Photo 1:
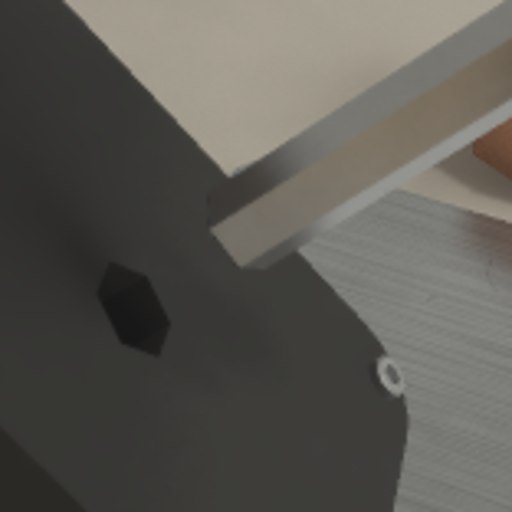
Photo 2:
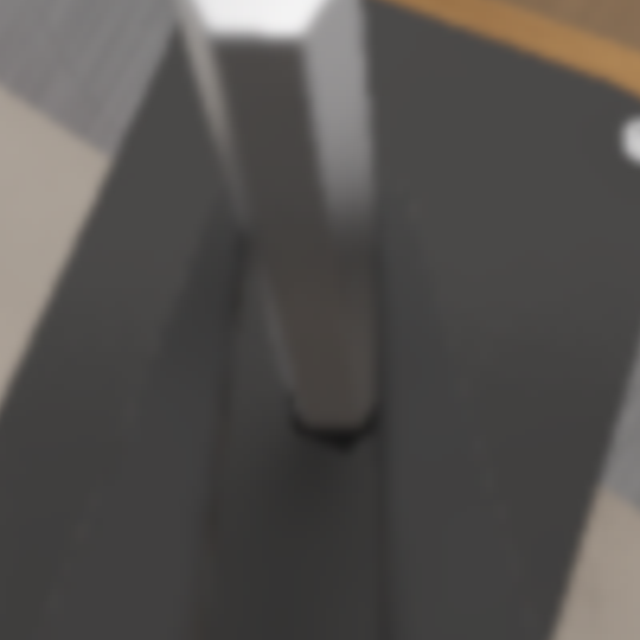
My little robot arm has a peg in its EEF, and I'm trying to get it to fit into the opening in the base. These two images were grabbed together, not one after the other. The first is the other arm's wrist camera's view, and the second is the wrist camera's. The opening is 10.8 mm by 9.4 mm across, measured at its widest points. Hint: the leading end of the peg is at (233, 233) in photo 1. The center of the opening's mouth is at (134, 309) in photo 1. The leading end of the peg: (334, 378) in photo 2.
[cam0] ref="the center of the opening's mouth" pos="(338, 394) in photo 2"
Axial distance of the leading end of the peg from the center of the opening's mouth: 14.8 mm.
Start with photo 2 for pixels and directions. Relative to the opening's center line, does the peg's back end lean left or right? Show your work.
Tip at (334, 378)
50 mm back along its center line: (302, 196)
If it were straight, that would be at (348, 214)
The difference has a component of 46.1 px left
At about 15.44 px/mm, that's 46.1 / 15.44 = 3.0 mm
Its back end leans asin(3.0 / 50) = 3° that way, so its tip points right
Final answer: left
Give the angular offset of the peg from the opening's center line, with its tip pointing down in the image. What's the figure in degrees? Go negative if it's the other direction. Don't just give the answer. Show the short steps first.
Tip at (334, 378)
50 mm back along its center line: (302, 196)
If it were straight, that would be at (348, 214)
The difference has a component of 18.1 px up in the image
At about 15.26 px/mm, that's 18.1 / 15.26 = 1.2 mm
Its back end leans asin(1.2 / 50) = 1° that way, so its tip points down in the image
Final answer: 1
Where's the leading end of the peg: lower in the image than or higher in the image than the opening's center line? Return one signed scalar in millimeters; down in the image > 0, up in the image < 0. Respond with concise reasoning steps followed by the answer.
Tip at (334, 378), opening at (338, 394)
Gap along the axis ≈ 14.8 mm
Pushed straight in, it lands at (332, 411)
Its miss has a component of 17.2 px down in the image
Scale that way ≈ 10.96 px/mm
Offset = 17.2 / 10.96 = 1.6 mm
Final answer: 1.6
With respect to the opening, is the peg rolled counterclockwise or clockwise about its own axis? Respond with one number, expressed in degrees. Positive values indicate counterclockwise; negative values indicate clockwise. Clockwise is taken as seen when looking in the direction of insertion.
19
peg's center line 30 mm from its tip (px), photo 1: (482, 75)
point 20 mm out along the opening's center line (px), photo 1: (284, 220)
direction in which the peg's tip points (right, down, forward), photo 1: [-0.75, 0.51, 0.42]
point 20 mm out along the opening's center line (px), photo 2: (342, 347)
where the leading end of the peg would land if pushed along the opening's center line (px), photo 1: (123, 298)
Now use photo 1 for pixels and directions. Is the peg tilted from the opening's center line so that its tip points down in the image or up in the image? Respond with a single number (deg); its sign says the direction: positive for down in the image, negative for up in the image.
1
